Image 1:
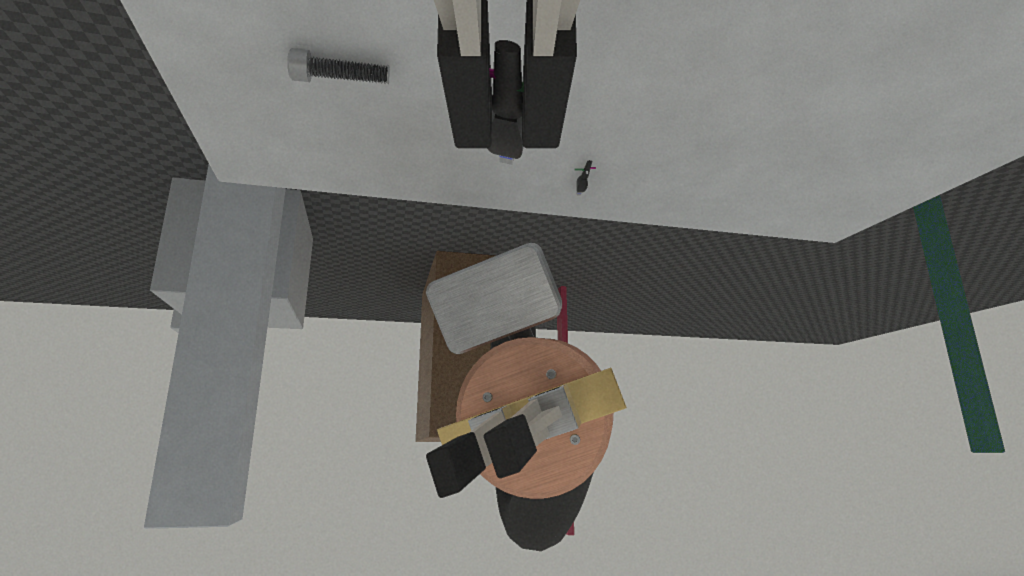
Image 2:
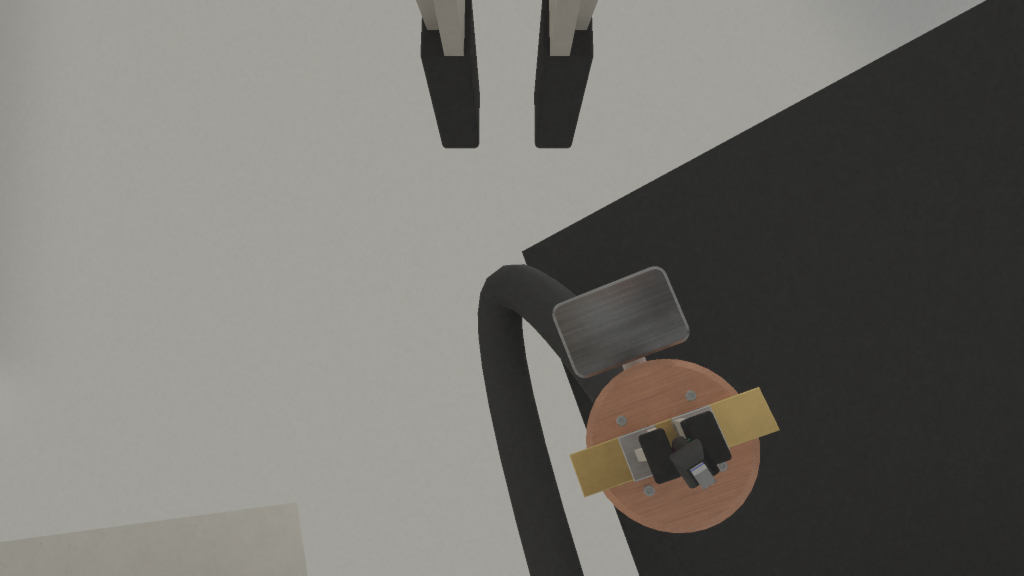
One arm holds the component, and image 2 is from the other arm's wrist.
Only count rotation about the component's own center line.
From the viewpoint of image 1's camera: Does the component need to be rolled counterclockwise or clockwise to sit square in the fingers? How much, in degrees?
Counterclockwise, 12°
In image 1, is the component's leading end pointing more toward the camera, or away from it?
Away
